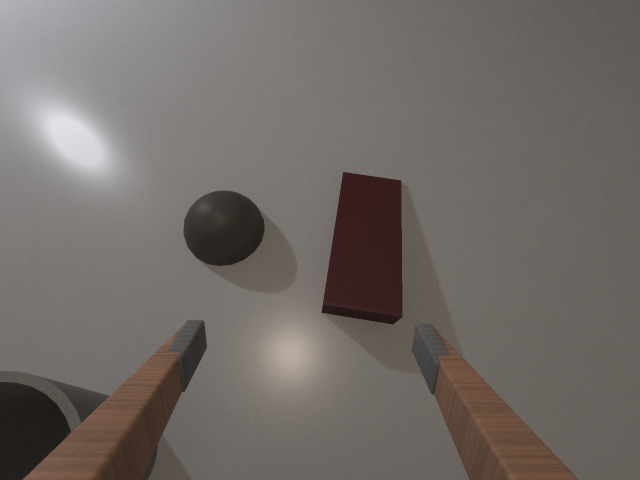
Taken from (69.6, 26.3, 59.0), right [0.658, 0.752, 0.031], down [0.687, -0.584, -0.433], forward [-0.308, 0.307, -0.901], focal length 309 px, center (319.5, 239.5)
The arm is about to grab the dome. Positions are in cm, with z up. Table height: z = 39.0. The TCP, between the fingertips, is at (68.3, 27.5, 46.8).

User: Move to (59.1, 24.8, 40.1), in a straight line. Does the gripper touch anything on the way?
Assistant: Yes.
